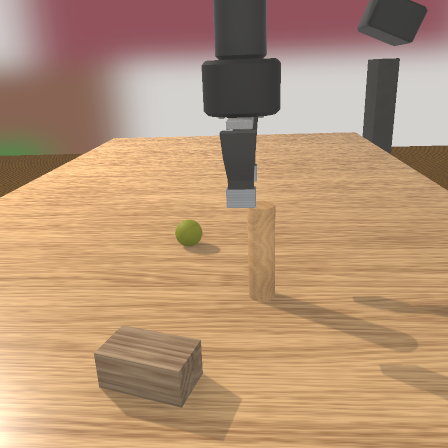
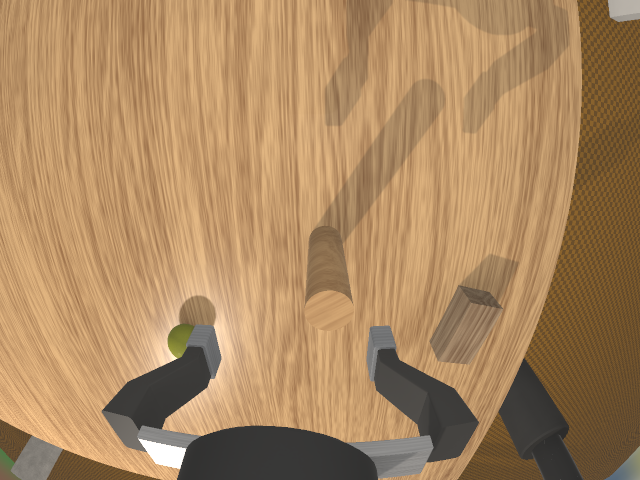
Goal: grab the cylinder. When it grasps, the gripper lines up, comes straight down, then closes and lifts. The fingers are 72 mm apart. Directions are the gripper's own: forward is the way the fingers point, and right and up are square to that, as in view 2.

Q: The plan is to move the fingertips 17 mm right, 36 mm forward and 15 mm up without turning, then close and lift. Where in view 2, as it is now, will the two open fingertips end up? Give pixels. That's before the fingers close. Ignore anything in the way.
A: [259, 281] and [390, 279]

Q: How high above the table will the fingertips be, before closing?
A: 54 mm

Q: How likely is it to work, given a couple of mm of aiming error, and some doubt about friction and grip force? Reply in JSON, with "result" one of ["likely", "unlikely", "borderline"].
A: {"result": "likely"}

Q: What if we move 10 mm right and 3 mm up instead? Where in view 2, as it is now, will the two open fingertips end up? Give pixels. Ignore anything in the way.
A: [236, 339] and [388, 338]

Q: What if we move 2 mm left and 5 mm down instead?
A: [216, 349] and [363, 351]
